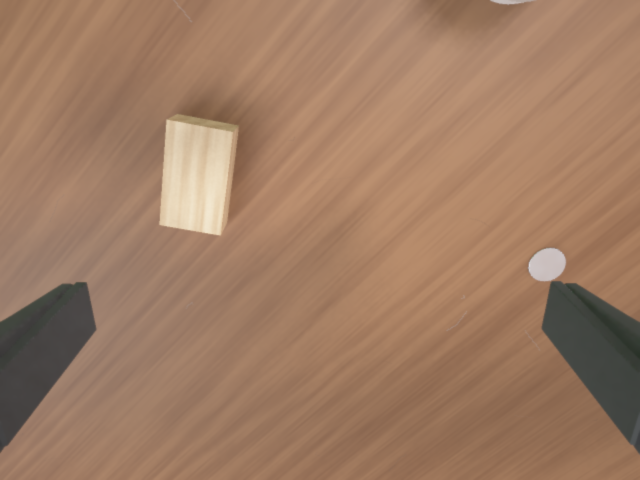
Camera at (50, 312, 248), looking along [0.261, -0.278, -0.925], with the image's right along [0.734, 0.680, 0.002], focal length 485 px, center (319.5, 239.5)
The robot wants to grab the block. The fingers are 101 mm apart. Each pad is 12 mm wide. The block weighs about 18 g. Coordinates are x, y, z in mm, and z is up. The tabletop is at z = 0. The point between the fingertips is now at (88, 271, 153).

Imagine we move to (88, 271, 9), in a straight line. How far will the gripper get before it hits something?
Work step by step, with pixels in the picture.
Path of the gripper's tip: (319, 305) to (318, 158)
Height above the table: 153 mm to 9 mm
After 135 mm, a finger hits the block at (210, 175).
Answer: About 135 mm

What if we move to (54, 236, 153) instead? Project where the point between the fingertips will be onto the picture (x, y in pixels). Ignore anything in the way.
(100, 317)

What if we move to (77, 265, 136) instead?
(270, 259)

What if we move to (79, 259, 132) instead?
(264, 276)

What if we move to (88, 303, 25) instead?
(366, 115)
